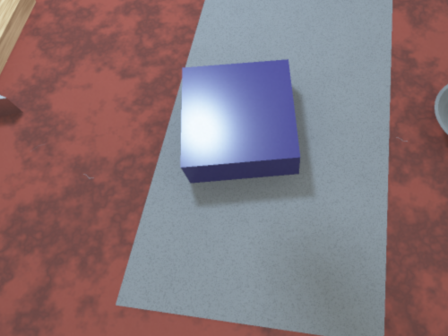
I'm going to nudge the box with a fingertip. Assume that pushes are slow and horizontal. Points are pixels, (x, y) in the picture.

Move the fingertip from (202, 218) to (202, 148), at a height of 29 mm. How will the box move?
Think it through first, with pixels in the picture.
In the picture, it goes mostly up.
The center of mass is at (240, 120). Projected to the push's height, it's at (239, 115).
The push's line passes left of the center of mass.
Pushing up, left of the center of mass, turns it clockwise.
Answer: It slides, and turns clockwise by about 15° (seen from above).
